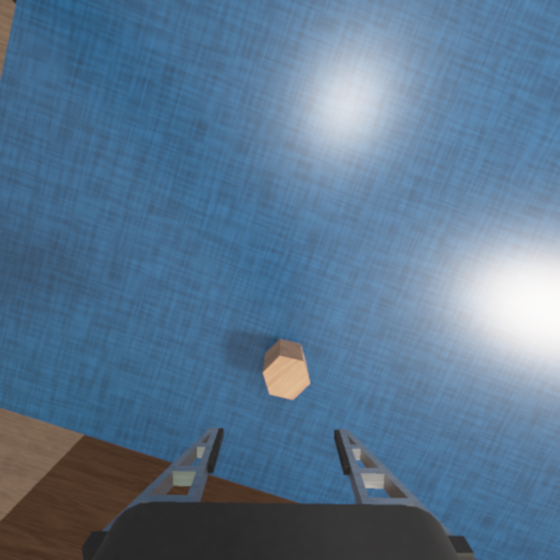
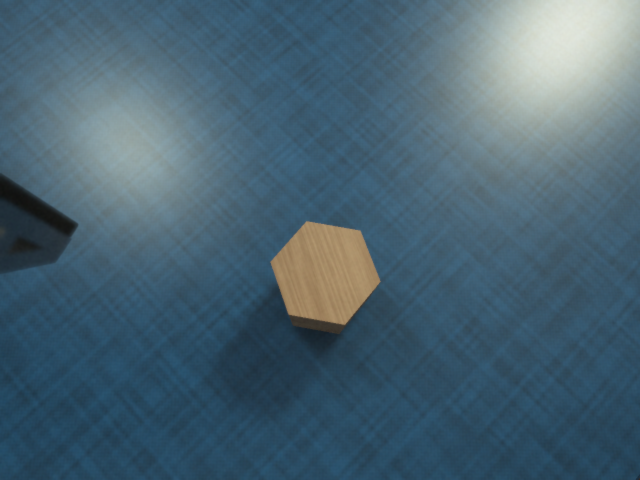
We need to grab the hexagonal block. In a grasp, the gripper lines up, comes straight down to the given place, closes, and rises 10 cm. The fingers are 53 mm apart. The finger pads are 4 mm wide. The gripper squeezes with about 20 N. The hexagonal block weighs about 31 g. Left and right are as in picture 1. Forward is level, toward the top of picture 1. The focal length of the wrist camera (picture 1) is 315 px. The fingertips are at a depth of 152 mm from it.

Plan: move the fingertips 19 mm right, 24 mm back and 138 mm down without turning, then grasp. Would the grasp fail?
Yes

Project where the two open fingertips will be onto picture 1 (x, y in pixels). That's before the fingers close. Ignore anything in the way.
(272, 362) and (329, 363)

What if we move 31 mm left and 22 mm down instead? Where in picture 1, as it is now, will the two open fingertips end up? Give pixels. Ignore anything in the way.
(175, 406) and (270, 407)

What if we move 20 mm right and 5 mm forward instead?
(265, 423) and (375, 424)

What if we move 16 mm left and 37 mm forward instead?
(188, 358) and (301, 359)

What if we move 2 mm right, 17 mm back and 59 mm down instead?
(243, 399) and (322, 400)

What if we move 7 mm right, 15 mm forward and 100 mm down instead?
(255, 334) and (322, 335)

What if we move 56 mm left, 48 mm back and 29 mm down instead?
(141, 475) and (230, 476)

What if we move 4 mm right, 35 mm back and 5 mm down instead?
(235, 488) and (338, 490)

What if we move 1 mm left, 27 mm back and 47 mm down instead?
(236, 425) and (319, 426)
